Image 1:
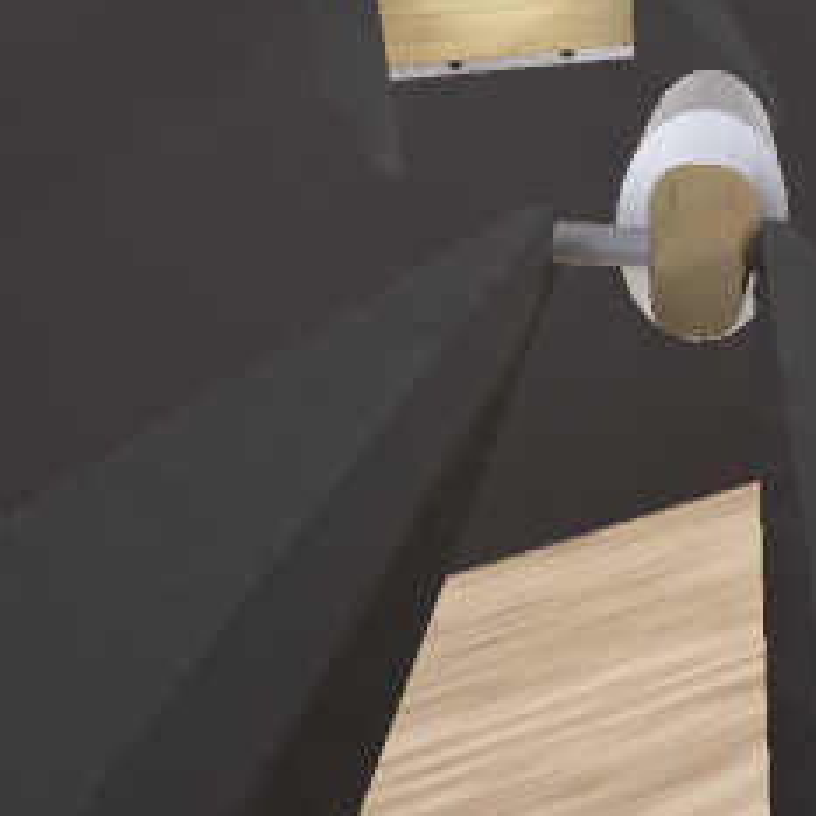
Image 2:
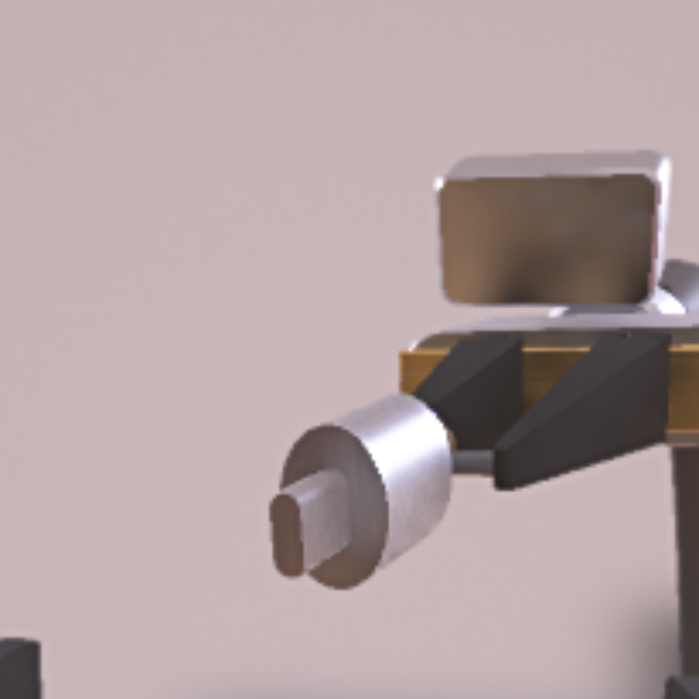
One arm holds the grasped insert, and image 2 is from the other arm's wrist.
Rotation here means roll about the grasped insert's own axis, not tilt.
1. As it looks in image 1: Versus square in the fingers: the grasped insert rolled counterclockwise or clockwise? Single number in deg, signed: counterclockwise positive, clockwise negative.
0

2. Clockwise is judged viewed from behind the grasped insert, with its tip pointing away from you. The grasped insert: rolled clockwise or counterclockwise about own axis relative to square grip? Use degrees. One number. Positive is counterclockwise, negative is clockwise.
0

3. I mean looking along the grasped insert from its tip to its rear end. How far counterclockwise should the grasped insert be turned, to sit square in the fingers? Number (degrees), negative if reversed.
0
